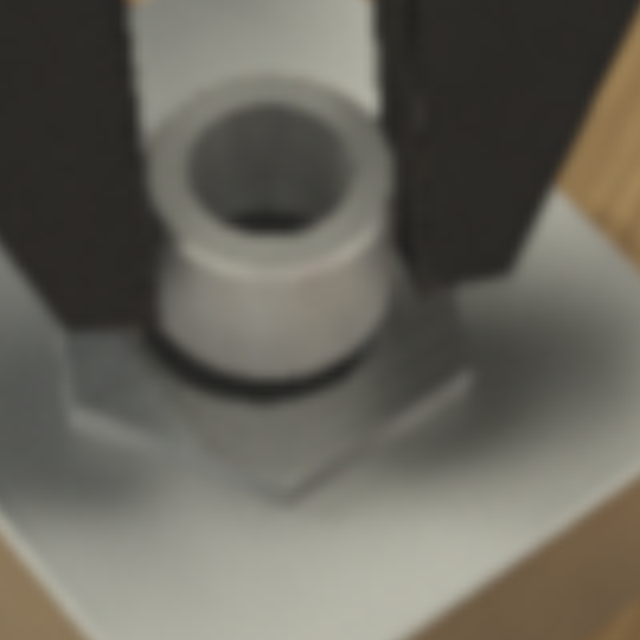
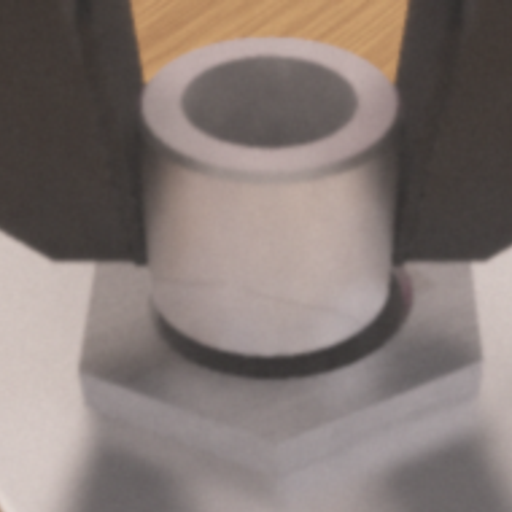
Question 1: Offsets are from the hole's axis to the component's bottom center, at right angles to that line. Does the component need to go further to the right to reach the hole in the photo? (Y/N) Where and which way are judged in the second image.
Y
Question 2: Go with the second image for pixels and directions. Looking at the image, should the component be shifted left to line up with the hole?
No
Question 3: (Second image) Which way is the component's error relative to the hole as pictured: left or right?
Left
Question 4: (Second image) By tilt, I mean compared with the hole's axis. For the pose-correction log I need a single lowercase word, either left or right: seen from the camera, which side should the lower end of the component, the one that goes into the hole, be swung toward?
right
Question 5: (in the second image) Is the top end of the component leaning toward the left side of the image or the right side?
Right side
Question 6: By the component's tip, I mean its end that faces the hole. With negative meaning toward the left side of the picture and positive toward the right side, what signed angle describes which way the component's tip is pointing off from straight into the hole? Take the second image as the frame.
-3°
